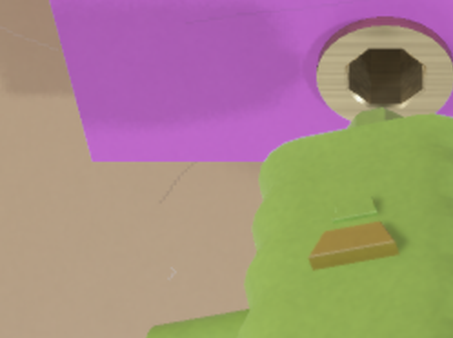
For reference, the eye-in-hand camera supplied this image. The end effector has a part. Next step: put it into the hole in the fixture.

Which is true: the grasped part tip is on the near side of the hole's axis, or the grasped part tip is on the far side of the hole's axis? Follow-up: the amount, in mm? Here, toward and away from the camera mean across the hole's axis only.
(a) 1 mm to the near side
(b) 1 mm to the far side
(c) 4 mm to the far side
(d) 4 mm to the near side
a
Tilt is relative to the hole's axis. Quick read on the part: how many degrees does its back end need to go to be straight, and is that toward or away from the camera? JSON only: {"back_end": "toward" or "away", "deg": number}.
{"back_end": "away", "deg": 8}
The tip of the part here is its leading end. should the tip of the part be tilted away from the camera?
no
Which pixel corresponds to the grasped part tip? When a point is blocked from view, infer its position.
(379, 131)
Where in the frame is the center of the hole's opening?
(385, 79)
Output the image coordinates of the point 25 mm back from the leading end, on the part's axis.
(378, 296)
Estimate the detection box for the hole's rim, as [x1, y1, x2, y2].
[347, 50, 423, 106]
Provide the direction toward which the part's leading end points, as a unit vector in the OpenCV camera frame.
[-0.01, -0.59, 0.81]
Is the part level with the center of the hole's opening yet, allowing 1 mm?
no
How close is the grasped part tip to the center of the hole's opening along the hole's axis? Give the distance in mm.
10 mm
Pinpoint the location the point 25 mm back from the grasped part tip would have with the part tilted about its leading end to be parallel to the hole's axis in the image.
(377, 321)
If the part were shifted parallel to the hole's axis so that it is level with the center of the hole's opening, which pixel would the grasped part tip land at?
(379, 69)
